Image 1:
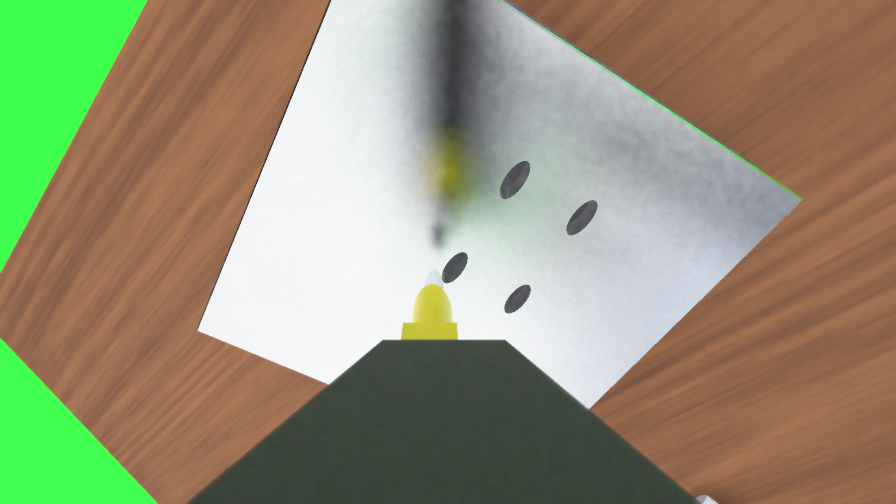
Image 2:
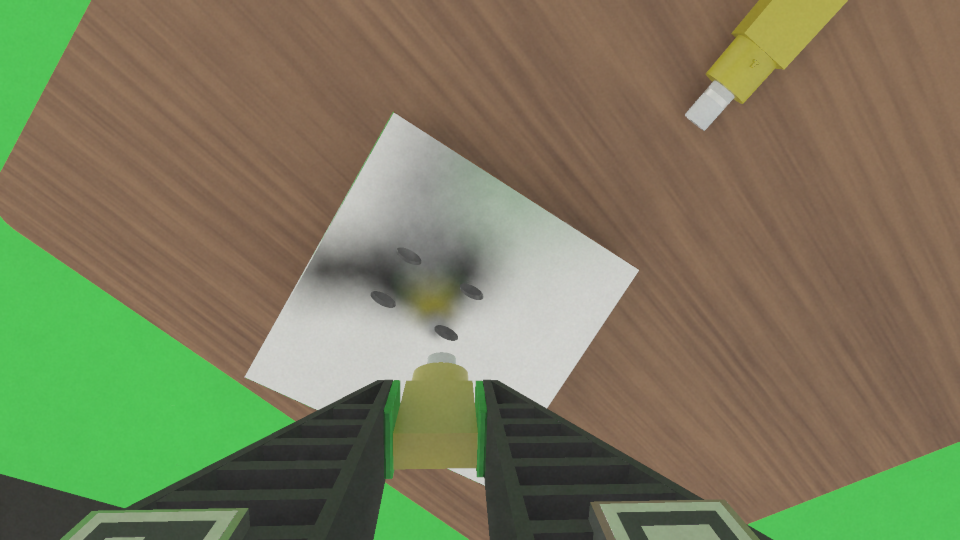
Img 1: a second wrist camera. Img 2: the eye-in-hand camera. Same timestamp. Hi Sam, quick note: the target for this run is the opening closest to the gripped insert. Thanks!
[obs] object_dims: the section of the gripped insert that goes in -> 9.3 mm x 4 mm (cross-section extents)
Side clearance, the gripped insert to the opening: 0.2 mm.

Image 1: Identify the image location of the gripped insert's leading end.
(433, 287)
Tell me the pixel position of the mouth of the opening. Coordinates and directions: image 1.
(454, 268)
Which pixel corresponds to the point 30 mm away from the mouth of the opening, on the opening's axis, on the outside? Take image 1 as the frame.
(454, 355)
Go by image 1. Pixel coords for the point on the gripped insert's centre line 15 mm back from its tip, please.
(432, 329)
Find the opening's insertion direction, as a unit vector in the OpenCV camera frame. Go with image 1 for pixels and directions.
[0.02, -0.49, 0.87]
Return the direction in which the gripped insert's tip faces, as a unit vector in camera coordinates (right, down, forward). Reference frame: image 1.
[0.00, -0.43, 0.90]
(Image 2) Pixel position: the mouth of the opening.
(446, 333)
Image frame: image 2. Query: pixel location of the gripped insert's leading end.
(441, 357)
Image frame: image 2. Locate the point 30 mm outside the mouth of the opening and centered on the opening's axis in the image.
(451, 369)
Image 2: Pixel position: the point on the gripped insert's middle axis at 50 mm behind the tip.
(435, 447)
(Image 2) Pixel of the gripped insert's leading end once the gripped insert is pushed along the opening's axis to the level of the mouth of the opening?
(440, 344)
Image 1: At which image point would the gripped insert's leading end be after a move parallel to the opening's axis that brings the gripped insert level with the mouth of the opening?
(435, 260)
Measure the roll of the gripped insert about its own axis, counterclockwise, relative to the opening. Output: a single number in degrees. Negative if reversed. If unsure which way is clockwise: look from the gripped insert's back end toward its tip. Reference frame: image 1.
+30
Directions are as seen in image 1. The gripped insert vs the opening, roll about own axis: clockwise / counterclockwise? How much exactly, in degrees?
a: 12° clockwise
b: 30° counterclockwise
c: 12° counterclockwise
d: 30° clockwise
b
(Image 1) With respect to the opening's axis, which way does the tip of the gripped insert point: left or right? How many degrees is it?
Left, 1°
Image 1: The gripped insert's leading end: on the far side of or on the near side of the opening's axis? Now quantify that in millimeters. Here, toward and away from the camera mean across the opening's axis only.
Near side, 1.8 mm
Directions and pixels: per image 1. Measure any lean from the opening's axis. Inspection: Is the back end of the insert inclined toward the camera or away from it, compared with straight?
The back end is inclined 4° toward the camera.
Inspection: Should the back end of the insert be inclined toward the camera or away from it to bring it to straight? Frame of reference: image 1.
The back end should be inclined 4° away from the camera.
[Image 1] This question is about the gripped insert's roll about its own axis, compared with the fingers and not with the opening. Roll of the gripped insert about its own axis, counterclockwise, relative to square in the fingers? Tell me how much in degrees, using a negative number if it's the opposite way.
0
